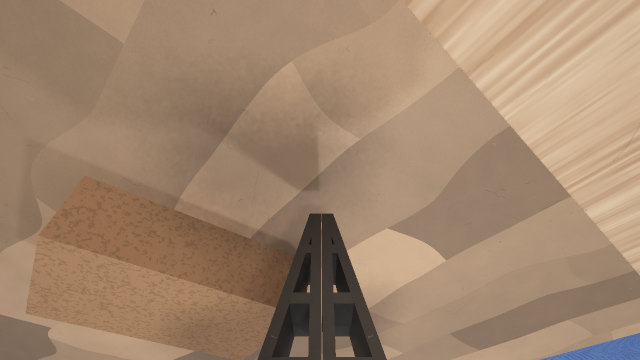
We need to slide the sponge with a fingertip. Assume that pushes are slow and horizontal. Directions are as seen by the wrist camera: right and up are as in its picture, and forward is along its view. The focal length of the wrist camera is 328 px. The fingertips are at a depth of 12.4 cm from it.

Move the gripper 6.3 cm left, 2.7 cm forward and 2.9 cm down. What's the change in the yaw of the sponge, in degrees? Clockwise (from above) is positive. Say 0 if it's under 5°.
0
